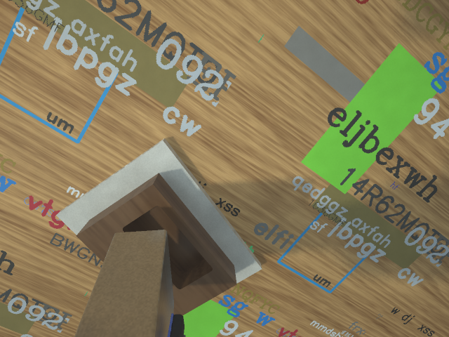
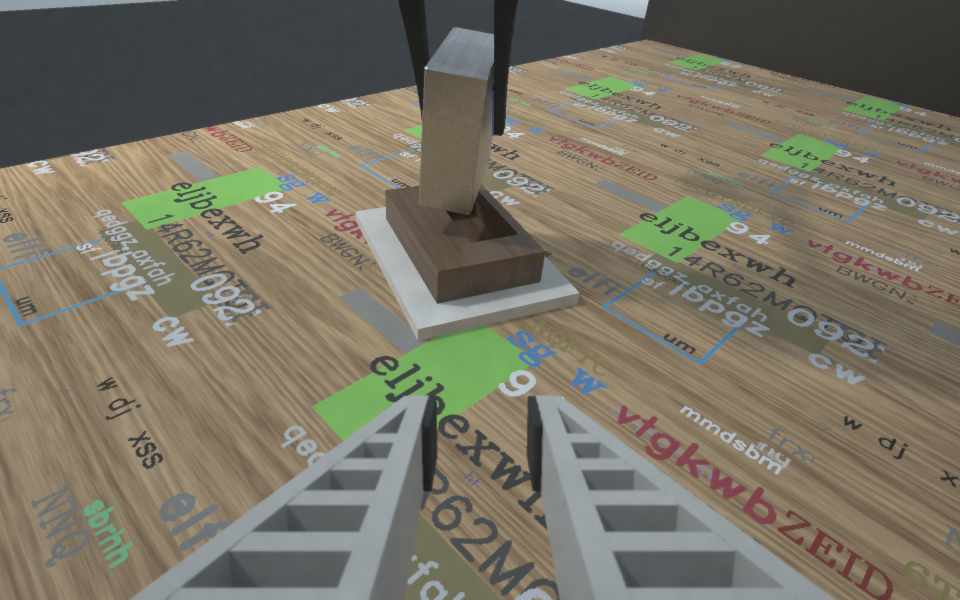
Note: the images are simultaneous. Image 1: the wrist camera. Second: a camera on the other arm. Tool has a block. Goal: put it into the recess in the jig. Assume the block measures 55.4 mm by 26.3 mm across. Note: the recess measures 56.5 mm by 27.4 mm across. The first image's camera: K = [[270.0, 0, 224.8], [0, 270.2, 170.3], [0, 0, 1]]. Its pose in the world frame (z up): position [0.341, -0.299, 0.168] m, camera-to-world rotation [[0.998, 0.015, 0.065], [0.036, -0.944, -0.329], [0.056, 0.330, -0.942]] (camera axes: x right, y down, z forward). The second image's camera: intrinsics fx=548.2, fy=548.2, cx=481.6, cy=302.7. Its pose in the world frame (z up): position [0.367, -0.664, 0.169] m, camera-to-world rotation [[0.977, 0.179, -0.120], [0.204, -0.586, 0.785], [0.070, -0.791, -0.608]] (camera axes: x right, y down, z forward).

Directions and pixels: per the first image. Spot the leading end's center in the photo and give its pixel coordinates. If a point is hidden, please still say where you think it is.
(146, 271)

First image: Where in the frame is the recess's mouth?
(169, 250)

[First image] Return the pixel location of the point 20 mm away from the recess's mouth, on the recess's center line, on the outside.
(164, 272)

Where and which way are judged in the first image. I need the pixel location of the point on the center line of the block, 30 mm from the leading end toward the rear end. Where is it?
(137, 321)

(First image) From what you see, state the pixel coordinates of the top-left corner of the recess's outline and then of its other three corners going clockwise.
(121, 228), (158, 204), (213, 269), (179, 290)

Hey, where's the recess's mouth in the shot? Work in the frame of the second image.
(473, 213)

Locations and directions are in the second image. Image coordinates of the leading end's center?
(455, 182)

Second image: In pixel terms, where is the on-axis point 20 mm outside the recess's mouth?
(475, 179)

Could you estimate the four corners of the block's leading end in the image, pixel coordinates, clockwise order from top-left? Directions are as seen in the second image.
(444, 153), (488, 162), (469, 215), (419, 205)

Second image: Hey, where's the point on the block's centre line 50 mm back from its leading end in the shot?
(465, 88)

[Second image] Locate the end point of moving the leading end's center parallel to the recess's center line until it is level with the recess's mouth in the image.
(454, 211)

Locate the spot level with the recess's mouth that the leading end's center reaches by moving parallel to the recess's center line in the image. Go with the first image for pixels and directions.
(152, 252)

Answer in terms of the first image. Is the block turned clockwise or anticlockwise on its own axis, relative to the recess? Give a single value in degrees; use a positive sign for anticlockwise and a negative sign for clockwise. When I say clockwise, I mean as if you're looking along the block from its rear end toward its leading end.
-34

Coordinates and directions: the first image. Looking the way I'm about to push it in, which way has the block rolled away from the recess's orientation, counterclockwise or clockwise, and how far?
Clockwise, 34°.

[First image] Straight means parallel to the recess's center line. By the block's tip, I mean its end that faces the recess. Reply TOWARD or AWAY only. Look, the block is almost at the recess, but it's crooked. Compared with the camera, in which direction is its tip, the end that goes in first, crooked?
TOWARD

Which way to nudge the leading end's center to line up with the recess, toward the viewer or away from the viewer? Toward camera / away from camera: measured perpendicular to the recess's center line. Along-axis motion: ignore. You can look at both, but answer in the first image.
toward

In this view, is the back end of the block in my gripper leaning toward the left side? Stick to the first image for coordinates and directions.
No

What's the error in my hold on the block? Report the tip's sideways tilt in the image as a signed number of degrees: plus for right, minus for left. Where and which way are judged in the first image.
-5°

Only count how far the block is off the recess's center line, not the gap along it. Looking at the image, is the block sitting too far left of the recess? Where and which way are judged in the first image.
Yes

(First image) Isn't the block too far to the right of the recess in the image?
No

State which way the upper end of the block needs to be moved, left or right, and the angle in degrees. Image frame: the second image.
Left, 3 degrees

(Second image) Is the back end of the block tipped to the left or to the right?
right
